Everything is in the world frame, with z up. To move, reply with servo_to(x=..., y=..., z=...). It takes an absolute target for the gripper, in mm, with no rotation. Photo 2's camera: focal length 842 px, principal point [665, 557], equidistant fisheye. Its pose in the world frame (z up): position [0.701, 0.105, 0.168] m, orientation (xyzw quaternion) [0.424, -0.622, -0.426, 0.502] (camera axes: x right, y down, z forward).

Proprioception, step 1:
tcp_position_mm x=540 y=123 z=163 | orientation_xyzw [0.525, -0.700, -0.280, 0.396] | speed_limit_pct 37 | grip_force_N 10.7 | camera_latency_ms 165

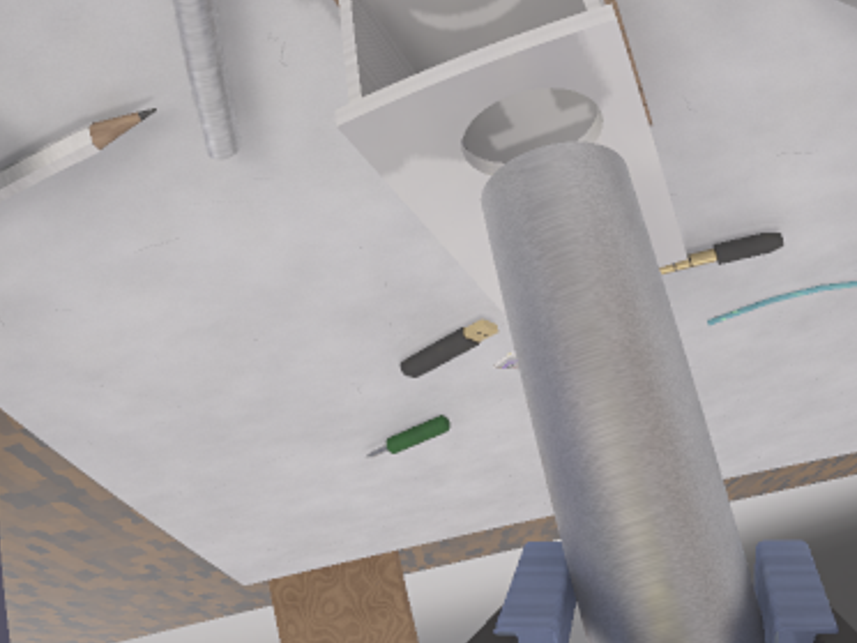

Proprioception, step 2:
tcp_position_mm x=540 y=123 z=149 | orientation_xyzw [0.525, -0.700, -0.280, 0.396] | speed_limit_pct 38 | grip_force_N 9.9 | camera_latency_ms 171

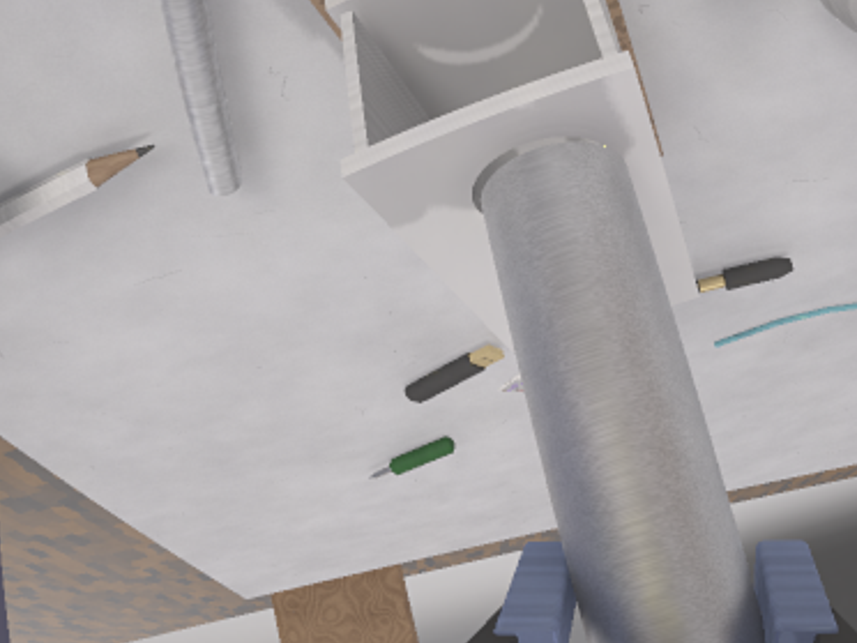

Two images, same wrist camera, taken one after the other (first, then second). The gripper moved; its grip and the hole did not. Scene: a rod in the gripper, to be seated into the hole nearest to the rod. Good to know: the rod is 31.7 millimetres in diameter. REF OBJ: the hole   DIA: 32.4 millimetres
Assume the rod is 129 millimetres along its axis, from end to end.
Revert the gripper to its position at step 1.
servo_to(x=540, y=123, z=163)
